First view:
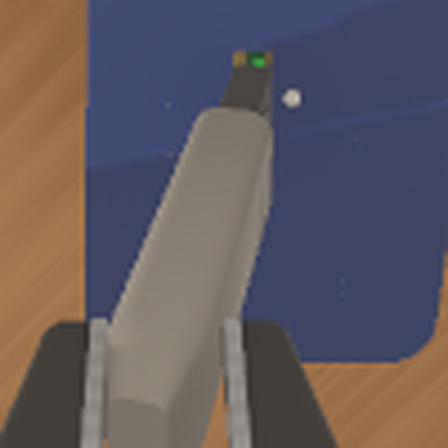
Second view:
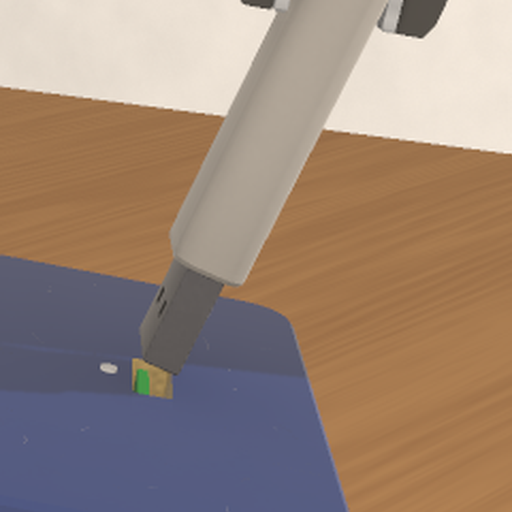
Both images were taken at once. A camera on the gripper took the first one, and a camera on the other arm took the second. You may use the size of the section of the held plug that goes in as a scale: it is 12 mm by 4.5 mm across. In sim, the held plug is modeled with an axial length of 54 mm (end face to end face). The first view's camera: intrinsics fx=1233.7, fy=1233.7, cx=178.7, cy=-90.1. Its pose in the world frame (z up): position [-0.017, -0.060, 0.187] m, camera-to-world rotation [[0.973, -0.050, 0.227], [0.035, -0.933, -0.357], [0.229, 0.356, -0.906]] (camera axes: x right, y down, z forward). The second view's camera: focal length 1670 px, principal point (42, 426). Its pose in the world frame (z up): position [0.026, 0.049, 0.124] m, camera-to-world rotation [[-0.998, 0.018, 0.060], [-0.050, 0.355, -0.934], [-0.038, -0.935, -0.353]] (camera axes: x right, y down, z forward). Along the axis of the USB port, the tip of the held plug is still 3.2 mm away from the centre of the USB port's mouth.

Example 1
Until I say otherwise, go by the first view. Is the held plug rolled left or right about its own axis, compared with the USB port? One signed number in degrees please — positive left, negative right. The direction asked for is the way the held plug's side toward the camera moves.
2
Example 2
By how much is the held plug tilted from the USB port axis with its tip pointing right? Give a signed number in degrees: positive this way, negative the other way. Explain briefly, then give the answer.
Tip at (252, 109)
50 mm back along its center line: (148, 407)
If it were straight, that would be at (294, 418)
The difference has a component of 142.9 px left
At about 12.09 px/mm, that's 142.9 / 12.09 = 11.8 mm
Its back end leans asin(11.8 / 50) = 14° that way, so its tip points right
=> 14
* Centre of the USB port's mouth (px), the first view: (250, 95)
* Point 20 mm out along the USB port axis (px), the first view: (263, 188)
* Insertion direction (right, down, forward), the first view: [-0.01, -0.36, 0.93]
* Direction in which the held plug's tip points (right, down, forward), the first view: [0.23, -0.35, 0.91]
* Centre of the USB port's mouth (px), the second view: (152, 378)
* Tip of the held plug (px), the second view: (157, 352)
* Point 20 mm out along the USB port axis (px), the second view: (188, 212)
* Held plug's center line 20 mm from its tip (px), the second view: (235, 197)
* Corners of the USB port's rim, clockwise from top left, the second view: (132, 357), (170, 365), (173, 399), (132, 391)
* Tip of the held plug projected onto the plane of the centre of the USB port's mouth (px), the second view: (152, 378)
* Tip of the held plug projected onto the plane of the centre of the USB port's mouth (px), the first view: (250, 96)
